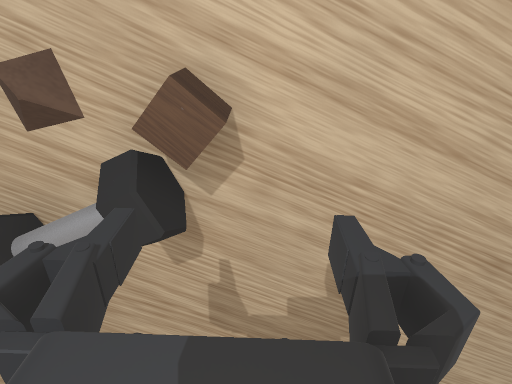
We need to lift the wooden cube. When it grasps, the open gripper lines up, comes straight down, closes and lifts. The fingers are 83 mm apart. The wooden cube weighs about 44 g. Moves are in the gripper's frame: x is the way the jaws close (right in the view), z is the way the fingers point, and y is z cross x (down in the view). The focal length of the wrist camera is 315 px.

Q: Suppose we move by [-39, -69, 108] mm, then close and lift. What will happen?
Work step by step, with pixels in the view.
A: Open fingertips: [121, 40] and [251, 44]
Their height above the table: 12 mm
Way in: clear.
Between the pads: nothing. They close 6 mm to the side of it.
Answer: The fingers miss it, and close on air.

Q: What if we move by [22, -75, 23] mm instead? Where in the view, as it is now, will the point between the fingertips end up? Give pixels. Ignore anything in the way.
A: [294, 37]

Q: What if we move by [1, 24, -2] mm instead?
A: [237, 276]
